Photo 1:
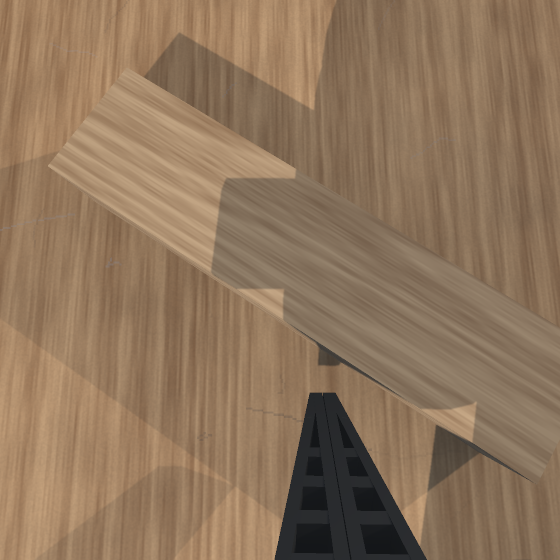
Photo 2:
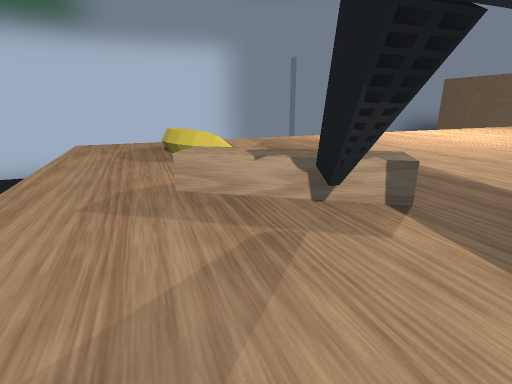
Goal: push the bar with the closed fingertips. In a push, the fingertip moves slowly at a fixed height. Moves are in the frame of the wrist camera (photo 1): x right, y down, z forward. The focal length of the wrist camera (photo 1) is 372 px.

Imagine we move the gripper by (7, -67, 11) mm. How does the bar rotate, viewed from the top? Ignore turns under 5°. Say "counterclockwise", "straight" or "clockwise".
counterclockwise

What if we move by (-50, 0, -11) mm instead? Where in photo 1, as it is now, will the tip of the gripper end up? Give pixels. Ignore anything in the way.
(109, 436)

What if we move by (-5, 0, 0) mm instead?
(302, 418)
